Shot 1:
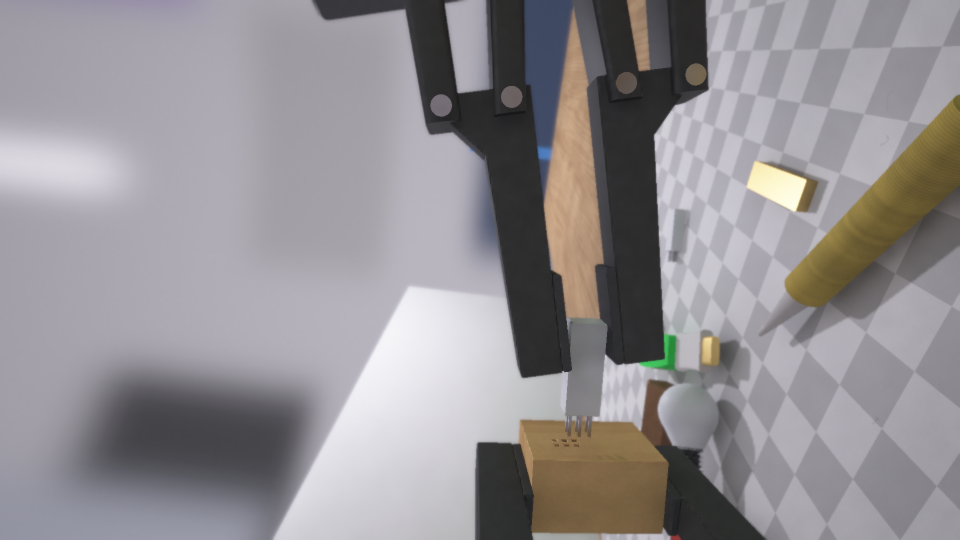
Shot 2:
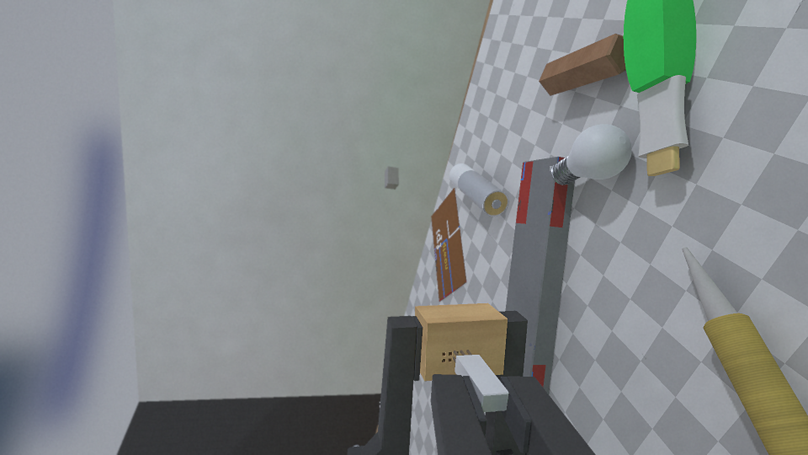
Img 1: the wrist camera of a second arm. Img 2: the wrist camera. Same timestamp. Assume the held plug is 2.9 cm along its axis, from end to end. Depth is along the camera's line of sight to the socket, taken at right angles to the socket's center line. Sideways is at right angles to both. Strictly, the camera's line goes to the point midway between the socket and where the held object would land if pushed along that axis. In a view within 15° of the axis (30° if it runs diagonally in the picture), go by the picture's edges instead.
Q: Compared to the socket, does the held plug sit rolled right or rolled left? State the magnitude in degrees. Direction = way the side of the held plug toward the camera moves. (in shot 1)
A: 1° left

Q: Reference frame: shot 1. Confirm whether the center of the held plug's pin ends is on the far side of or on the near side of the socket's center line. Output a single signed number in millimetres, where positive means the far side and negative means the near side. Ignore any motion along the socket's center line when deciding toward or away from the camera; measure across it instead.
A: +2.5

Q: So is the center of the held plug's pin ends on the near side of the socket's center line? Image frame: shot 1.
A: no

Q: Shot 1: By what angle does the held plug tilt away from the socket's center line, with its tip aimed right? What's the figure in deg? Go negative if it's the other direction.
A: -1

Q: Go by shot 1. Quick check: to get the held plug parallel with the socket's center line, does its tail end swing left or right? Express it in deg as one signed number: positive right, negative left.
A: -1

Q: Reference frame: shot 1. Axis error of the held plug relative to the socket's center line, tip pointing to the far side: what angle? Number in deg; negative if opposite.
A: +2

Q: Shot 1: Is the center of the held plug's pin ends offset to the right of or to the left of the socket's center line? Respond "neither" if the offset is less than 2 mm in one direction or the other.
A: right

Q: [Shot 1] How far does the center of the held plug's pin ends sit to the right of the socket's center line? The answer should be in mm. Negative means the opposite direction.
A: +2.8
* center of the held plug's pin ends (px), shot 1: (577, 433)
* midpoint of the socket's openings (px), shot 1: (565, 442)
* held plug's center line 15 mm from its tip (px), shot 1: (582, 377)
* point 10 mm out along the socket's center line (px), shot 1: (568, 404)
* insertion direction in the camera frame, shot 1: [-0.05, 0.99, 0.10]
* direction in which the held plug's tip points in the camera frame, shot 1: [-0.05, 0.99, 0.14]
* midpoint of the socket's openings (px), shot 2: (450, 357)
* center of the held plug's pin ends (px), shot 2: (460, 354)
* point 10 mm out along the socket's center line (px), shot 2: (459, 370)
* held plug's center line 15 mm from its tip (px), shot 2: (476, 376)
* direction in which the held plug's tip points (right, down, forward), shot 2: [-0.22, -0.20, 0.96]
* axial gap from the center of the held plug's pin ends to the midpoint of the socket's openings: 1.6 mm
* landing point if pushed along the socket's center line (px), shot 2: (459, 352)
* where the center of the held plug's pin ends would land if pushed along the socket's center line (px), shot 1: (577, 439)
